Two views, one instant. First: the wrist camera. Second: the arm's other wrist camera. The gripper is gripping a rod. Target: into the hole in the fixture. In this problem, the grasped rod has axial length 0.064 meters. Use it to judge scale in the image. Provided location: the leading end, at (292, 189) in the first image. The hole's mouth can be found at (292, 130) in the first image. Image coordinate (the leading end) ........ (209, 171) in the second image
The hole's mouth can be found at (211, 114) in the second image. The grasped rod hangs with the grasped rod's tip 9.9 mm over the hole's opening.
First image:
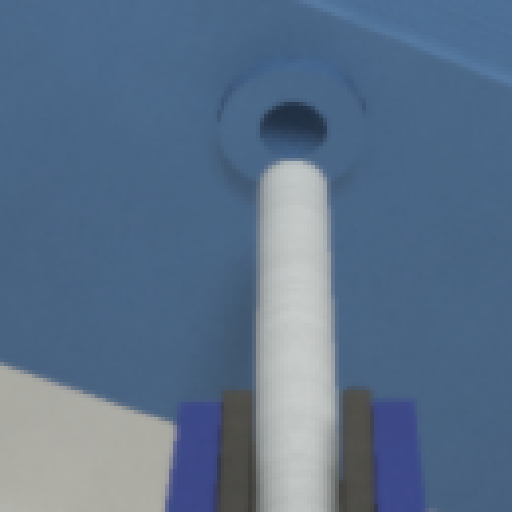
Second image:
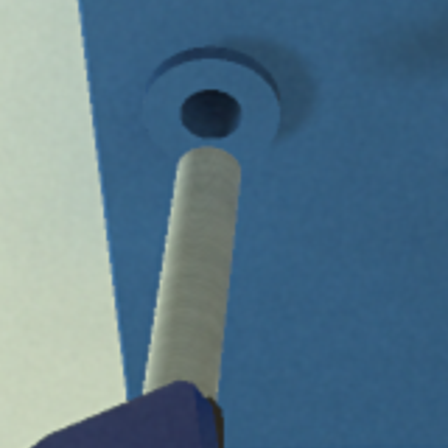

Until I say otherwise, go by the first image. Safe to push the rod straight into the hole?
Not yet. Tilt the rod's rear end 3 deg away from the camera, pivoting on its leading end. Then slide it straight in.
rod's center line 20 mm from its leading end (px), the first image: (294, 317)
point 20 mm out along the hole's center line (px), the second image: (205, 235)
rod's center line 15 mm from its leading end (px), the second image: (196, 270)
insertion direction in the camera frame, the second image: [0.05, -0.52, 0.85]
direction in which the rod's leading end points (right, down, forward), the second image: [0.11, -0.54, 0.83]
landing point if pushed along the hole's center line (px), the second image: (211, 114)
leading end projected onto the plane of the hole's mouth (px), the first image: (293, 130)
